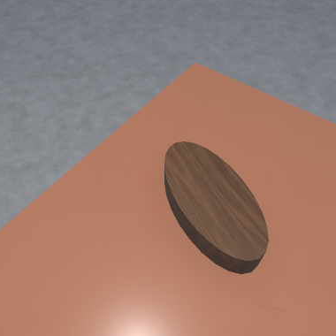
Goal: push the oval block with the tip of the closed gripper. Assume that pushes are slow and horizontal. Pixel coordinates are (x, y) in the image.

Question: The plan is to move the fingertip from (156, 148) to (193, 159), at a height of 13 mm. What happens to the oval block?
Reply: It slides, and turns clockwise by about 15° (seen from above).
